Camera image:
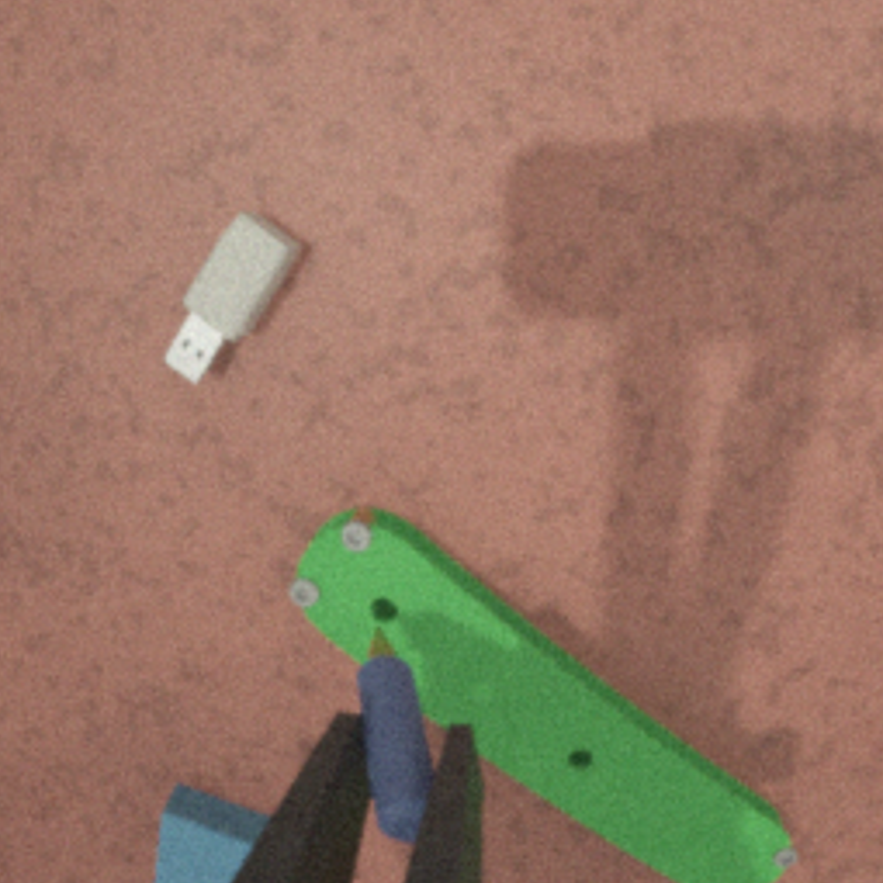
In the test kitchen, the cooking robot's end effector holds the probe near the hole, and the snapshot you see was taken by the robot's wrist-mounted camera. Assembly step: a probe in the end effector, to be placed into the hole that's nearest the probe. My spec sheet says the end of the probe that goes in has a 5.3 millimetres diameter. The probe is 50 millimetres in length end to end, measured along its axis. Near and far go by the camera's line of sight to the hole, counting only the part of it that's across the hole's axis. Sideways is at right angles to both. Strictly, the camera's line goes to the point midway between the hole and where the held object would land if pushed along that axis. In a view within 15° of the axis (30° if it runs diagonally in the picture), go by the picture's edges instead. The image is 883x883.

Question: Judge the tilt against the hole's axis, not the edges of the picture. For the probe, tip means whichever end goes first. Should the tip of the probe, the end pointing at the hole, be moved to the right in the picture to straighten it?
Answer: Yes

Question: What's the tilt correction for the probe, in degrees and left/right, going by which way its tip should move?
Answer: 15.5° right

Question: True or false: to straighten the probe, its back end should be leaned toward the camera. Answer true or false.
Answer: true

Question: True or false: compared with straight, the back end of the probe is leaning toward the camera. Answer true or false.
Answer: false

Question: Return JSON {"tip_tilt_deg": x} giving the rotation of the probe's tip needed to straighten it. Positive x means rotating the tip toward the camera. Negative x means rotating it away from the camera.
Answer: {"tip_tilt_deg": -7.1}
